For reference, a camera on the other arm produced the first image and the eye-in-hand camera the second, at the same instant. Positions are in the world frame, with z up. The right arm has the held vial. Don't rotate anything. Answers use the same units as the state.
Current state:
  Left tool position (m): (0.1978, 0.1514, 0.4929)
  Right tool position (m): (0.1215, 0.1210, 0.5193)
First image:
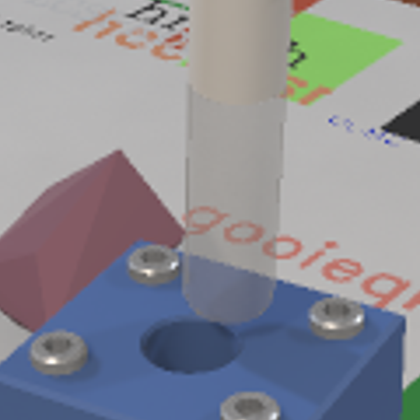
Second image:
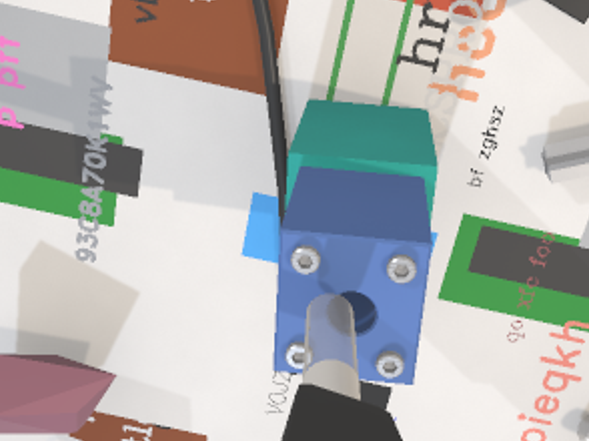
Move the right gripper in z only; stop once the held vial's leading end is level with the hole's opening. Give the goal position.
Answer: (0.1215, 0.1210, 0.5156)
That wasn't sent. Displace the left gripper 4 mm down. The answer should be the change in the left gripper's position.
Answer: (0.0000, 0.0000, -0.0040)
